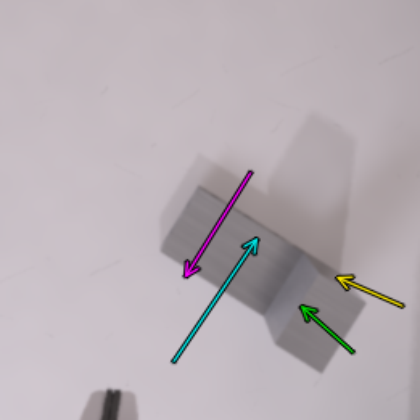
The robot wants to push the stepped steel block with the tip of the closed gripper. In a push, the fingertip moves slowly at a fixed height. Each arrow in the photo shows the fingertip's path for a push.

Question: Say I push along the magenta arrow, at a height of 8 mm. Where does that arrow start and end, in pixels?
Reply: From (250, 172) to (185, 276)

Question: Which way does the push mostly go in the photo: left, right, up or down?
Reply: down

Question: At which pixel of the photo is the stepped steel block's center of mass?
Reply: (279, 284)

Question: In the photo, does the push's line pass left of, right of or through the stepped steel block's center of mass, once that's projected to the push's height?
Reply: Left of it

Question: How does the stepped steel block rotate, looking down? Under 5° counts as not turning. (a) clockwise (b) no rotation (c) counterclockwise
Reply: c
